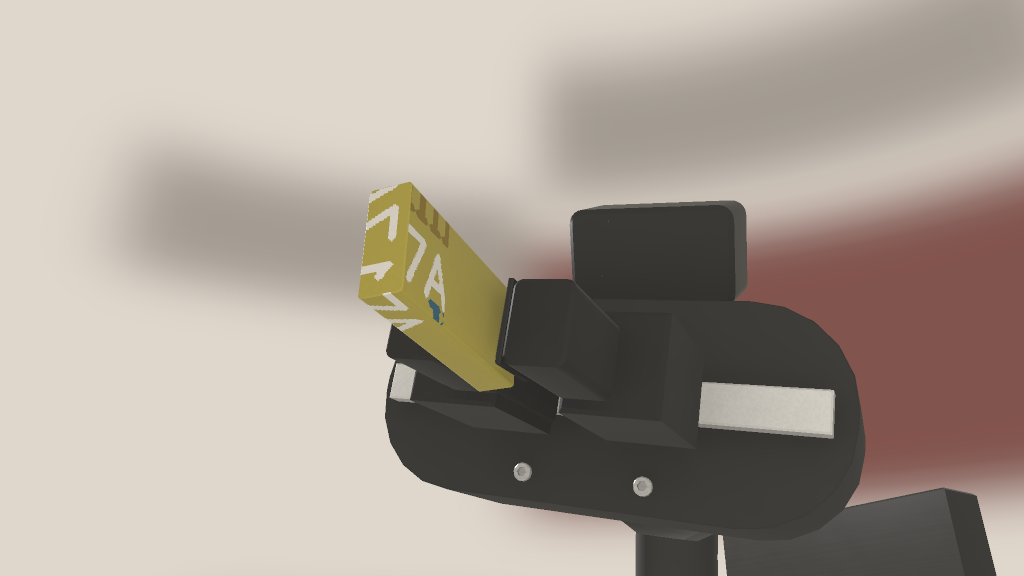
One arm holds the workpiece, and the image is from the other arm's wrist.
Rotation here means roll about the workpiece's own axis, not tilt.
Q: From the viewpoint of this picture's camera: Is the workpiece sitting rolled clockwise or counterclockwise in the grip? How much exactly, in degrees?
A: Counterclockwise, 11°
